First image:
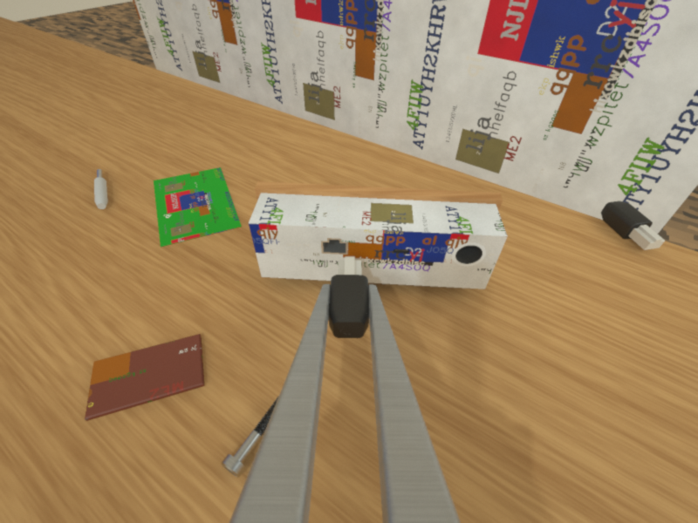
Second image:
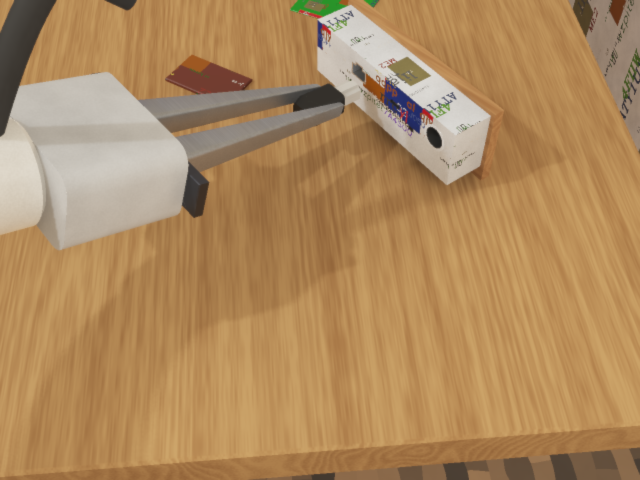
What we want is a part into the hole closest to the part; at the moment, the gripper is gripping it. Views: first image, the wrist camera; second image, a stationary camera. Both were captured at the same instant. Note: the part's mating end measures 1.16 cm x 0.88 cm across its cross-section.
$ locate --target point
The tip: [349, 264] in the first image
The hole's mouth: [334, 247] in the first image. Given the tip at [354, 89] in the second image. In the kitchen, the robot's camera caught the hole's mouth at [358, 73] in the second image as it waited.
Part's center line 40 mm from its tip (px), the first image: [348, 325]
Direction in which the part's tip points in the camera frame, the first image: [0.00, -0.65, 0.76]
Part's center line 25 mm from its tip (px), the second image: [323, 104]
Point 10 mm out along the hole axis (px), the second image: [345, 79]
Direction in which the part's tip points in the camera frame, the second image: [0.77, -0.43, 0.46]
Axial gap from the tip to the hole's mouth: 10 mm
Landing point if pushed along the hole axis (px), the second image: [367, 83]
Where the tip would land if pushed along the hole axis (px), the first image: [350, 251]

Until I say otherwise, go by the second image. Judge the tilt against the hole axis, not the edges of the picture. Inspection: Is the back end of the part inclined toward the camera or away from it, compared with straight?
The back end is inclined 6° toward the camera.

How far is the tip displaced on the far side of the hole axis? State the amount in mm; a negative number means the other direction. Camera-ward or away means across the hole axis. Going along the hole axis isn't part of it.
-4

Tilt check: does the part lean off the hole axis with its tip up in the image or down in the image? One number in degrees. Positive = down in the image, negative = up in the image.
1

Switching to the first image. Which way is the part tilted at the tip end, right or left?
Left

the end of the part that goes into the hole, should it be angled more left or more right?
right
